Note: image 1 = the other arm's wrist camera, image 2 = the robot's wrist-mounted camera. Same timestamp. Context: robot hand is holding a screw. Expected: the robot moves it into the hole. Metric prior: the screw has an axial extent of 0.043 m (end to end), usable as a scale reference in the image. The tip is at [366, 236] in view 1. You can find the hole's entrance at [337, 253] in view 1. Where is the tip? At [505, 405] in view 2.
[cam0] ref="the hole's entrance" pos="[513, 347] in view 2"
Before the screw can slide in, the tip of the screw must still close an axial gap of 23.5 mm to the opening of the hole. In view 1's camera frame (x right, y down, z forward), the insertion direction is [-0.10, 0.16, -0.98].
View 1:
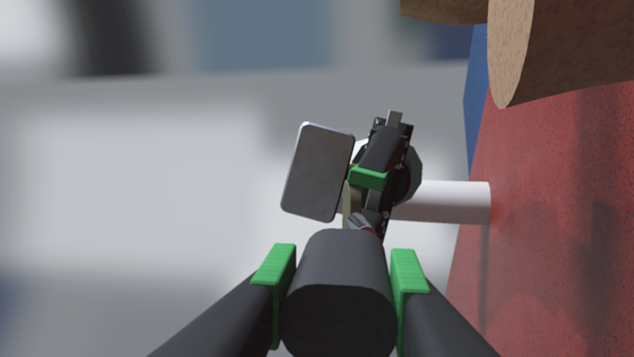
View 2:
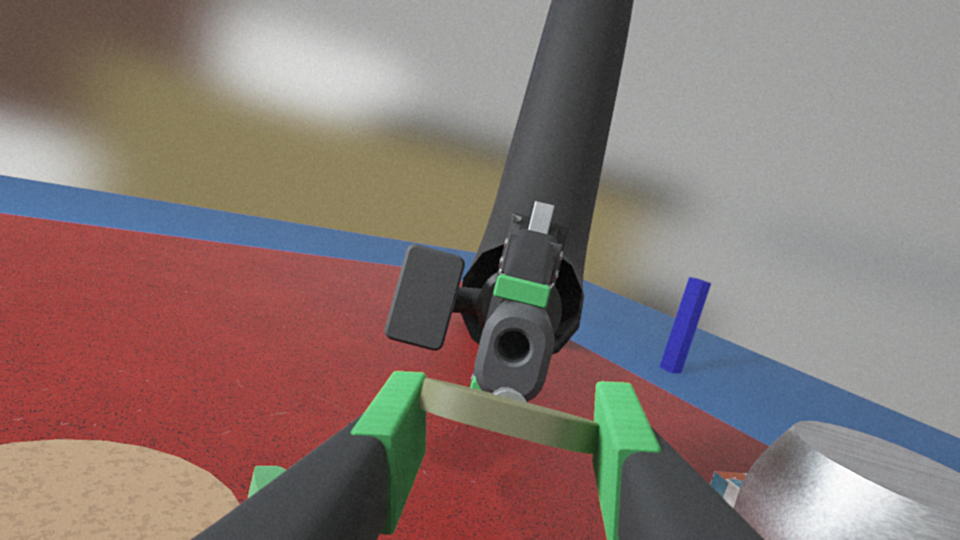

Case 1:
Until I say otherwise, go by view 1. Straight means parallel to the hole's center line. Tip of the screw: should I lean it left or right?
Left.
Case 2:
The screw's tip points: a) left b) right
b
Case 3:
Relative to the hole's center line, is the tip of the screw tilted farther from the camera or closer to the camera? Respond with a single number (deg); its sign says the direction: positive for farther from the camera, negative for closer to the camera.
-1.0
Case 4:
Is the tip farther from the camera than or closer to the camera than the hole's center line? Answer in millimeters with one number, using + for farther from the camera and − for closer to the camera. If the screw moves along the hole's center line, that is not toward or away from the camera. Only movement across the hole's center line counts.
1.2
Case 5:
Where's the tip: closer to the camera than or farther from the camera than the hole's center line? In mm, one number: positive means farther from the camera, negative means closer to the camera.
1.2
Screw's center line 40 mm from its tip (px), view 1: [348, 211]
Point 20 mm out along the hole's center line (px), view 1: [340, 234]
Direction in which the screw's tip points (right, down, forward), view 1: [0.09, 0.15, -0.98]
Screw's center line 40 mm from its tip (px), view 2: [509, 417]
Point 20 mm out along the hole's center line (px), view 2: [510, 359]
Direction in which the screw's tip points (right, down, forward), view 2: [0.02, 0.17, 0.99]
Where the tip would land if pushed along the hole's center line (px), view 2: [509, 384]
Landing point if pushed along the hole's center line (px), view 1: [367, 258]
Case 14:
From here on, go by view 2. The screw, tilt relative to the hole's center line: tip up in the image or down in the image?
Down
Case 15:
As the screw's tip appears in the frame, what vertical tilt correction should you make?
Tip tilted up
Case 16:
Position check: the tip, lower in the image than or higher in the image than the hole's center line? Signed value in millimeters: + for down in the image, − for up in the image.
9.6
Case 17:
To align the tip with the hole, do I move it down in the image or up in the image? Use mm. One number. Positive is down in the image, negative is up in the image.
-9.6
